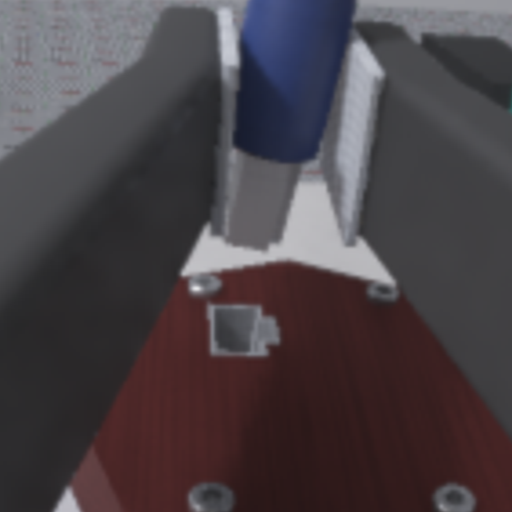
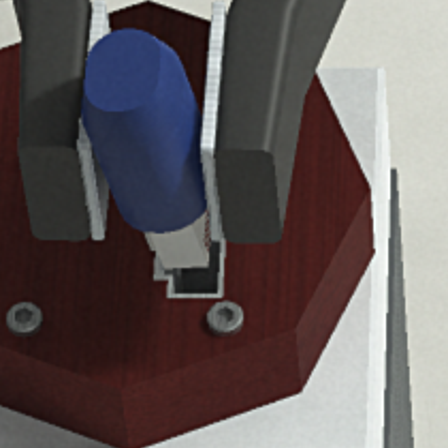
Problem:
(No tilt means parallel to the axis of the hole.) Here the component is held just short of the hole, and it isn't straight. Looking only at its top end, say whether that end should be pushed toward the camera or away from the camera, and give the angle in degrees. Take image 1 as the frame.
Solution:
Toward the camera, 4°

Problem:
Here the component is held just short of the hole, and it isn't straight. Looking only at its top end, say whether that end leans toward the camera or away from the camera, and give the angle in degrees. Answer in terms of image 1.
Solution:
Away from the camera, 4°

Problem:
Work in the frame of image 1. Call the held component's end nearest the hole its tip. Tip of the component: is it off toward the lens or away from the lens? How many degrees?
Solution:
Toward the lens, 4°

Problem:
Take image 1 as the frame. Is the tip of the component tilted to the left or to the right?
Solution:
The tip is tilted to the left.

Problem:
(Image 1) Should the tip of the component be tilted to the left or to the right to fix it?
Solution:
The tip should be tilted to the right.

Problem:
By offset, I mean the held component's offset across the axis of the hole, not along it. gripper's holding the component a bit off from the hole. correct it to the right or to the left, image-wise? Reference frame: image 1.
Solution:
to the right

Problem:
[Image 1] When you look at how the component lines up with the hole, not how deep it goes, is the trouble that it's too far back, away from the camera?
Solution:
Yes

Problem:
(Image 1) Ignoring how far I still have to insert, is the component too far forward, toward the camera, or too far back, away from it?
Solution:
It's too far back.

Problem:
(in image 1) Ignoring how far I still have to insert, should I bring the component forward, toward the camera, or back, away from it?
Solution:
I should bring it forward.
